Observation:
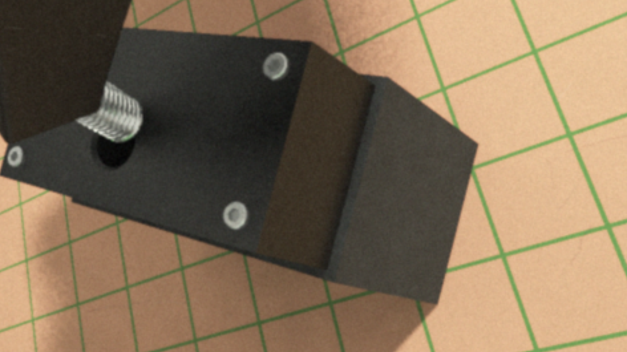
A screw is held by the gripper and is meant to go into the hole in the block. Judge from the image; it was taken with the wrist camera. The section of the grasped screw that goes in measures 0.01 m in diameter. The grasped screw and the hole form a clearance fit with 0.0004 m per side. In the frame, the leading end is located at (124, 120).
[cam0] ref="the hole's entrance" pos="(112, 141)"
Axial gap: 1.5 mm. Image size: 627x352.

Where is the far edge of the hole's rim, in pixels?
(95, 135)

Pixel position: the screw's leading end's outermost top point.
(134, 99)

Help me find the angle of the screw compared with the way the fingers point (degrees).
43.0°

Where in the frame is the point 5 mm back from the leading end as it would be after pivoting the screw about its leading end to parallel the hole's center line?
(109, 114)

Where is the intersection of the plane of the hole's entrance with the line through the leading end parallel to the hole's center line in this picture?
(129, 122)

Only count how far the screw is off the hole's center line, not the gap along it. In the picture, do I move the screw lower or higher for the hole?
Move it lower in the picture.

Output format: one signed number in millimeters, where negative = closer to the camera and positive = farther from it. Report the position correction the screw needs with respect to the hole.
2.5

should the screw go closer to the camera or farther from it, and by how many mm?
farther from the camera, 2.5 mm

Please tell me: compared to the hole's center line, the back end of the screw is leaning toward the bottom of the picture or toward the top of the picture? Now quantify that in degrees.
Up, 6.0°
